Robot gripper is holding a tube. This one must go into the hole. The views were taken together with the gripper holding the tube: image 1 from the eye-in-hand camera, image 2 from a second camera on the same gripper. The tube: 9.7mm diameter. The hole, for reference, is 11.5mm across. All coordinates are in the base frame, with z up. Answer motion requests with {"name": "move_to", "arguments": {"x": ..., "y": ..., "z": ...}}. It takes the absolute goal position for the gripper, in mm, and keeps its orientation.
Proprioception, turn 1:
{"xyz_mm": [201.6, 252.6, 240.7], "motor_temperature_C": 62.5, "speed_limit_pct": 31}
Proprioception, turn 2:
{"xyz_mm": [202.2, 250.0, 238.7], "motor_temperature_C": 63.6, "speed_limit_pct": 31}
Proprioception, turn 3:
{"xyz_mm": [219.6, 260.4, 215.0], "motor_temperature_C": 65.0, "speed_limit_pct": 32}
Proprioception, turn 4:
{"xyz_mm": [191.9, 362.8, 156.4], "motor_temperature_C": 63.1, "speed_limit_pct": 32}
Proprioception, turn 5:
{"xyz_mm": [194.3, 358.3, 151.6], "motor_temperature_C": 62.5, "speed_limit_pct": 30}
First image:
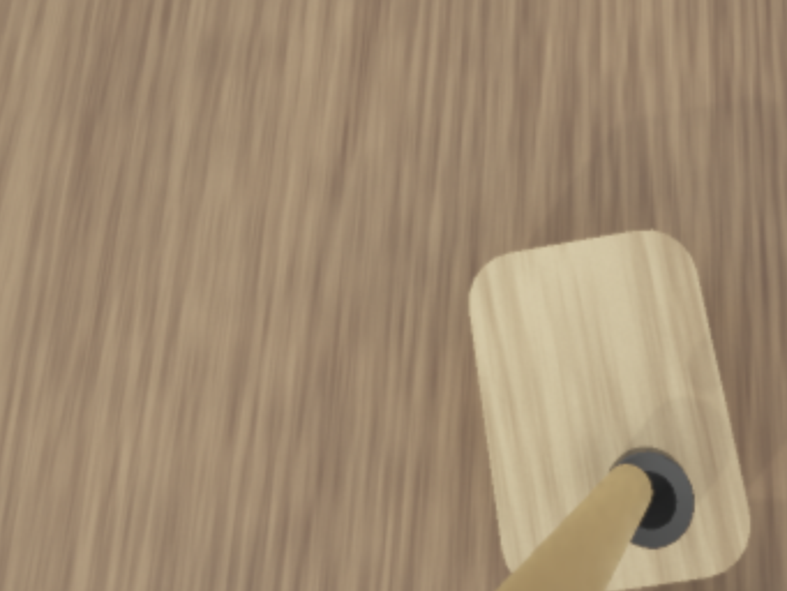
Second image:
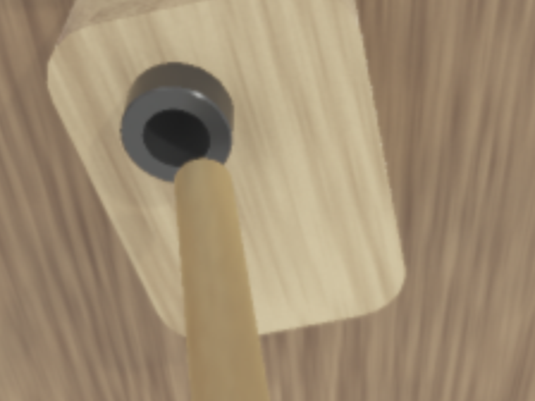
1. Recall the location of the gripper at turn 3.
[219.6, 260.4, 215.0]
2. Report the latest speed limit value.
30%
